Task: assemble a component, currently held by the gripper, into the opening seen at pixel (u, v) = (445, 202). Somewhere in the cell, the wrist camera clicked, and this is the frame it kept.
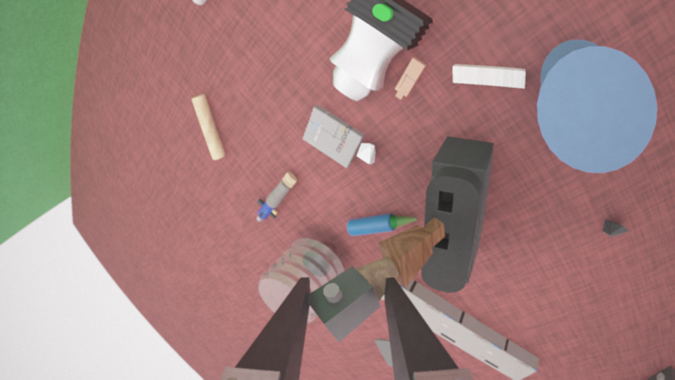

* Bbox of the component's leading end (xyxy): [435, 217, 444, 235]
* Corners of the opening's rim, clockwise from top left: (438, 191), (453, 194), (451, 213), (437, 210)
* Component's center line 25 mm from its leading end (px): (405, 255)
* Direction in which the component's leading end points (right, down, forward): [0.79, -0.56, 0.24]
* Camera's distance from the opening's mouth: 19.3 cm
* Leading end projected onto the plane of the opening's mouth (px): (443, 218)
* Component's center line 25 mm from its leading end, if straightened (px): (426, 256)

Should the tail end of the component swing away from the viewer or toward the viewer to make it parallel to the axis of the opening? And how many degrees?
26 deg toward

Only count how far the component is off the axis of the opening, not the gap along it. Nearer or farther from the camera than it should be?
farther

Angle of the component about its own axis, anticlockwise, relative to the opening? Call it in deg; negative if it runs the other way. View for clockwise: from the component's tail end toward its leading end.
-1

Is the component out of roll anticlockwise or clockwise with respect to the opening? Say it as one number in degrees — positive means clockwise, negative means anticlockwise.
1

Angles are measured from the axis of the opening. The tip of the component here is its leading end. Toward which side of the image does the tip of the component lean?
Right

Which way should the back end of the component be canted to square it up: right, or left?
It should be canted right.

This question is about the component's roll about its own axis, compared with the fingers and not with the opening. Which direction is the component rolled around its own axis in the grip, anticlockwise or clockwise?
Anticlockwise
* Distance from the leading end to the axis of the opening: 10.4 mm
